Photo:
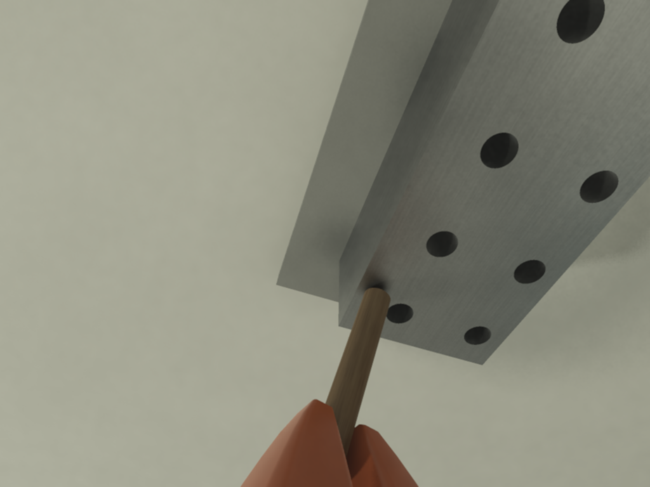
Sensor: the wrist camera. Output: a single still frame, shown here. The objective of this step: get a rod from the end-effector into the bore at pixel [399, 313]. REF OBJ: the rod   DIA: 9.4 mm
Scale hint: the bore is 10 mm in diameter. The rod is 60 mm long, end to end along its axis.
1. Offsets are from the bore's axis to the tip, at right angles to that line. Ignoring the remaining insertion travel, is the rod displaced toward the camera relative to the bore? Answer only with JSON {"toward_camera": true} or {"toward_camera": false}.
{"toward_camera": true}
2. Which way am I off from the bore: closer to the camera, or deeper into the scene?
Closer to the camera.
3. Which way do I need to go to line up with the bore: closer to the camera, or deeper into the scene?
Deeper into the scene.
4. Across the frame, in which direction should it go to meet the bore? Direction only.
right
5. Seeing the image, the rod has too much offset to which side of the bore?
The left
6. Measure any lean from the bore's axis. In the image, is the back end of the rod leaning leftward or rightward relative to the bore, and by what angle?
Leftward, 20°
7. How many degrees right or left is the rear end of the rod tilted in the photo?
20° left.
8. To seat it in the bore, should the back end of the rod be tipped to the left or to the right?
right
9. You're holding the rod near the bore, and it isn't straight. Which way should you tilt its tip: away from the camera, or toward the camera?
away
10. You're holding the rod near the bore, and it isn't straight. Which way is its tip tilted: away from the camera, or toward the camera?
toward
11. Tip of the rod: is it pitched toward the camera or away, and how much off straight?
Toward, 8°
